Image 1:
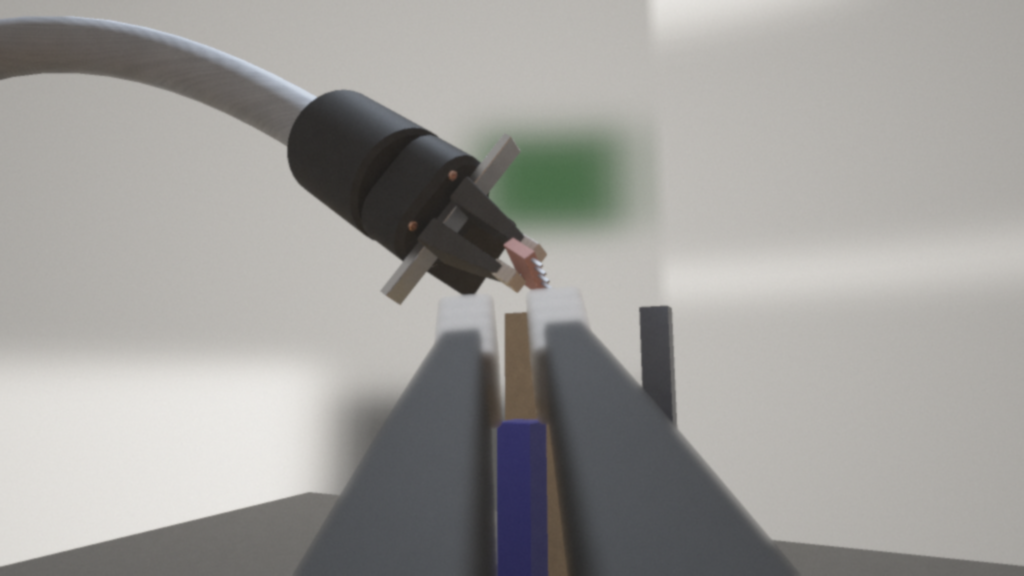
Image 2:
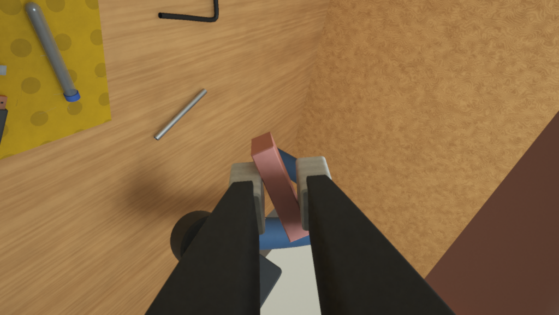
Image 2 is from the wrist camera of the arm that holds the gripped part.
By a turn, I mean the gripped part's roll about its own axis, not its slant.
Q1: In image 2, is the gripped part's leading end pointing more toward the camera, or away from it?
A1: away
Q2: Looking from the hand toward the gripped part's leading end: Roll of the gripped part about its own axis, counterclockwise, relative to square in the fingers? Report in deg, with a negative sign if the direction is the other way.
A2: 18
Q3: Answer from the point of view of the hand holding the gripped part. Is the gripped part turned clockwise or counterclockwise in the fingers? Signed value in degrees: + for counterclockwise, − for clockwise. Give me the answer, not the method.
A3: 18
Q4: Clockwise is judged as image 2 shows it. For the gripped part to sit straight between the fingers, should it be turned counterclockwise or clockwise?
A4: clockwise
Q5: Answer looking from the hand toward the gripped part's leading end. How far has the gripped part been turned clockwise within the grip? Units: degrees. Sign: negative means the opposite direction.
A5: -18
